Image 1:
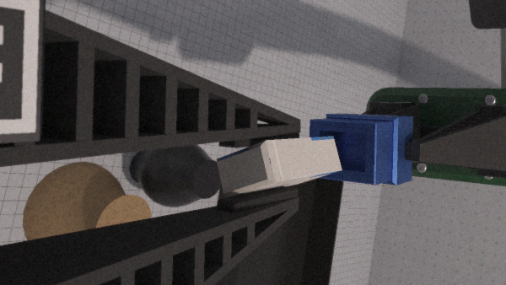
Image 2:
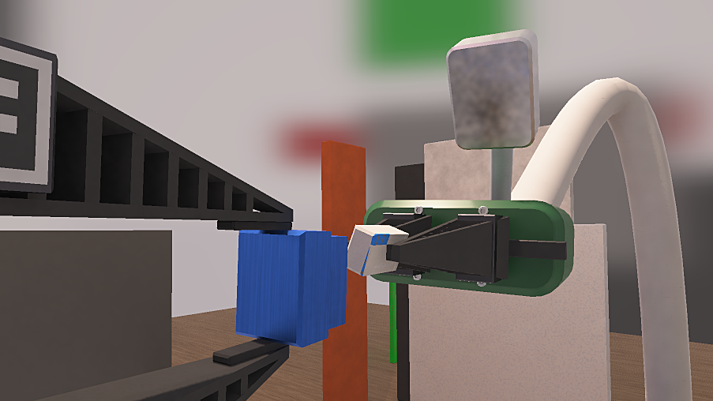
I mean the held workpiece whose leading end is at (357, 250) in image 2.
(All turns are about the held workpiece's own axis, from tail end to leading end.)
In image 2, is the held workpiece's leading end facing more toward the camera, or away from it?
toward

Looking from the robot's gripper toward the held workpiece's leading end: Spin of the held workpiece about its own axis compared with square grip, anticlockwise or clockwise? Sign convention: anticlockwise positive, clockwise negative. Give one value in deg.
20
